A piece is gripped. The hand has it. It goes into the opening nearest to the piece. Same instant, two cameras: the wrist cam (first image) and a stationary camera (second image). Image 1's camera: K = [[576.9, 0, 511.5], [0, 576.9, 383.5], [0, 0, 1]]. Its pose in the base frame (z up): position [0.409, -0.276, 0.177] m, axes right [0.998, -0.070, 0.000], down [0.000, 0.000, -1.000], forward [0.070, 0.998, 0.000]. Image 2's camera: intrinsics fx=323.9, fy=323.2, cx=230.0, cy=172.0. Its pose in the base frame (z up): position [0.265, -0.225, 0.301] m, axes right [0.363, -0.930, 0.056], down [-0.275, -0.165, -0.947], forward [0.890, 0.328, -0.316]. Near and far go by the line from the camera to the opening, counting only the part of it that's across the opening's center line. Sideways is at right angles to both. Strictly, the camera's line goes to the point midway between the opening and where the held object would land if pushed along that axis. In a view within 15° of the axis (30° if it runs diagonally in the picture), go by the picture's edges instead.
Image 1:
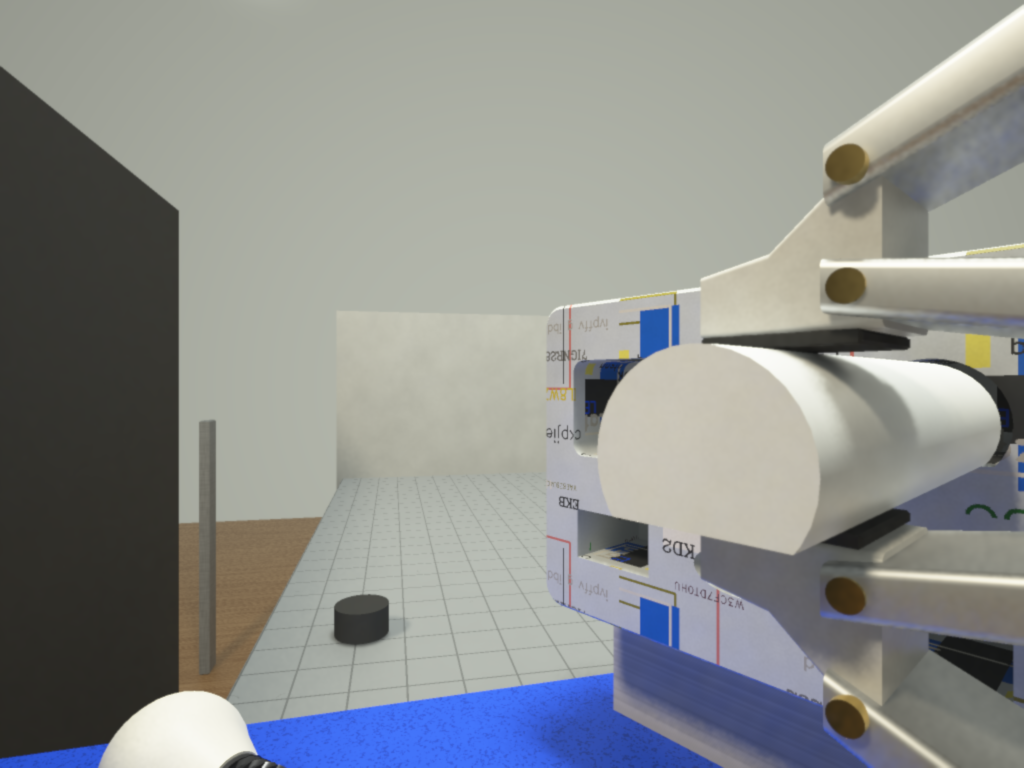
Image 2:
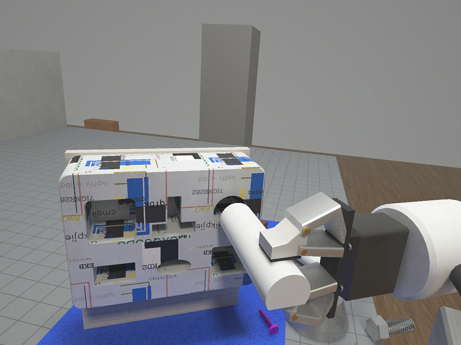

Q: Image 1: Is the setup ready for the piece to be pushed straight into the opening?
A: Yes. It's lined up and straight, so guide it straight in.
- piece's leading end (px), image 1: (921, 424)
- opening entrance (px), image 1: (929, 422)
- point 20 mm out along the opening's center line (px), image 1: (908, 425)
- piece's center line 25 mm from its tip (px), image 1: (891, 429)
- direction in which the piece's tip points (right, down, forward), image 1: [0.74, 0.00, 0.67]
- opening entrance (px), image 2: (230, 212)
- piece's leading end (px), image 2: (236, 218)
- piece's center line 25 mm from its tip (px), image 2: (244, 231)
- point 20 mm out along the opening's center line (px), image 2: (237, 221)
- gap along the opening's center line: 13.2 mm
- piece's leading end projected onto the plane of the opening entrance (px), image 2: (232, 212)
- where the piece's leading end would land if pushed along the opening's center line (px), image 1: (935, 422)
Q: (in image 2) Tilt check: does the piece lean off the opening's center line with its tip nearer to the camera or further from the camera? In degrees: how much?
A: 0 degrees
